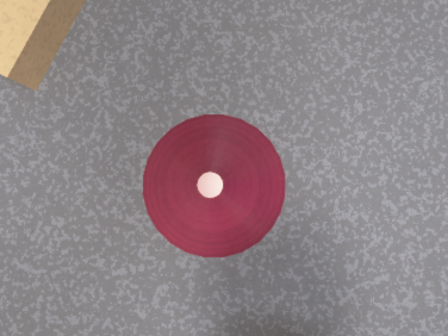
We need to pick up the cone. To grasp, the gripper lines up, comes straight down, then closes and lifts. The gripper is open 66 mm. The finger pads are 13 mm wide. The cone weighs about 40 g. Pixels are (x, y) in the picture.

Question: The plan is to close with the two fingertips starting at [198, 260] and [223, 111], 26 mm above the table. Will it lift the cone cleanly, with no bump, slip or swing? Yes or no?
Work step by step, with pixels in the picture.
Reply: Way in: clear.
The fingers overlap it by 3 mm from their tips.
They meet a corner or a slope.
That's too steep for friction to hold.
Answer: No
